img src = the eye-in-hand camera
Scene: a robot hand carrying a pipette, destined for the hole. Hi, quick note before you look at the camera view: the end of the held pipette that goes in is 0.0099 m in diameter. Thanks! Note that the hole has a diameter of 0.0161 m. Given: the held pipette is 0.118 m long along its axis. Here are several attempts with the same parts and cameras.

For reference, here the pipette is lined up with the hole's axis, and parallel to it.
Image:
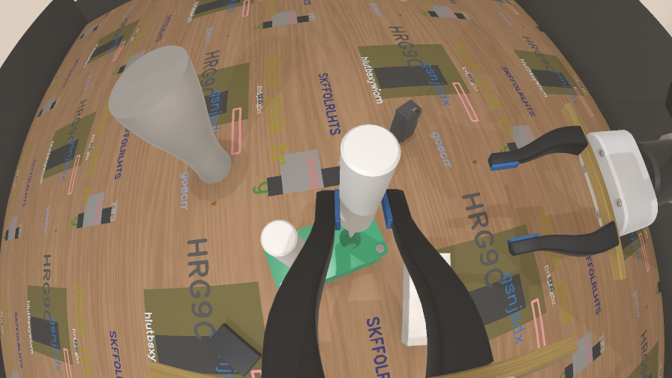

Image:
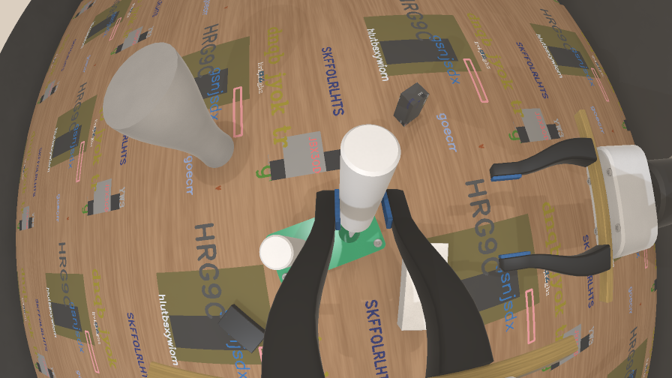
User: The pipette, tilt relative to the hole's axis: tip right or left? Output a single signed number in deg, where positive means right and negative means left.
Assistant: -2
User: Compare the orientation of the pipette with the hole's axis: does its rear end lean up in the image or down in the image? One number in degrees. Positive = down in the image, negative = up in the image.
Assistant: -10
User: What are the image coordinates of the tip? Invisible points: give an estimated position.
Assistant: (350, 236)
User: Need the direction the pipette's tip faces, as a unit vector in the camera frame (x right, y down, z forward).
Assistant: [0.00, 0.38, 0.93]

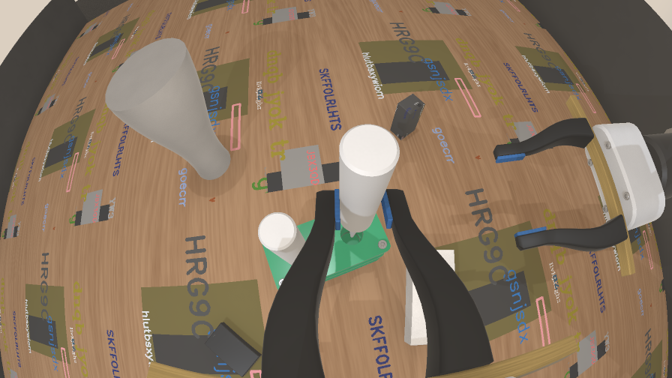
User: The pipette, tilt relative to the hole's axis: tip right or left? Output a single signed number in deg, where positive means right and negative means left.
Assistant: 0
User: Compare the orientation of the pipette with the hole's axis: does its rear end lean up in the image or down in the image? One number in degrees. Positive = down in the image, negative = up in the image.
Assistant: 0
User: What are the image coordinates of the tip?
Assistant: (351, 236)
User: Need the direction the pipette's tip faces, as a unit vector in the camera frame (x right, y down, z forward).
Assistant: [0.01, 0.38, 0.93]

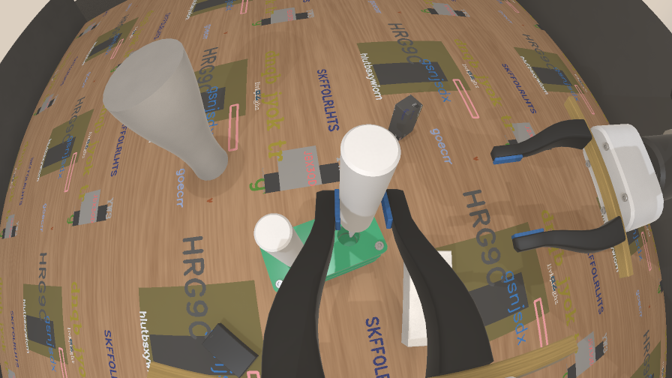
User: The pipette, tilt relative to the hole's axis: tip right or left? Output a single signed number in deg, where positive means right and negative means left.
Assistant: 0
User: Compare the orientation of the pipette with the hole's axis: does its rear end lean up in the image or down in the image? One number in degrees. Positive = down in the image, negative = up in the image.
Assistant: 0
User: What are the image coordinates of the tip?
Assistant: (350, 236)
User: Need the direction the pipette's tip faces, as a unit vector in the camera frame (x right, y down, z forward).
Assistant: [0.00, 0.38, 0.93]

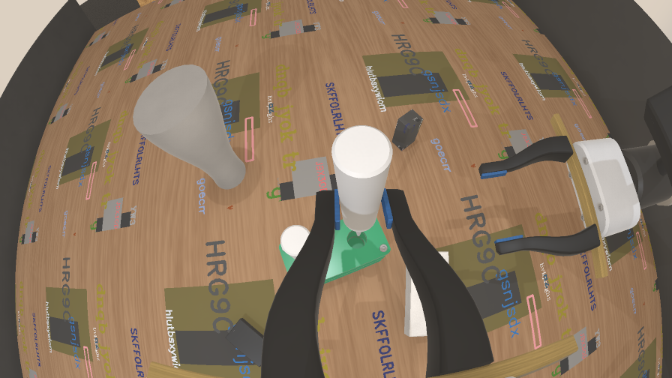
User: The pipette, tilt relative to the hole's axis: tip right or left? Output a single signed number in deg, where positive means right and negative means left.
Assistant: 2
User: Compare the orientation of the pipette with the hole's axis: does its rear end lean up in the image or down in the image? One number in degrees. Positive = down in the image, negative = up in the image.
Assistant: 0
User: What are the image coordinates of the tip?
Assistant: (358, 234)
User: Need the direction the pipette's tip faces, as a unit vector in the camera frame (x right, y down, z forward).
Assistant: [0.07, 0.37, 0.93]
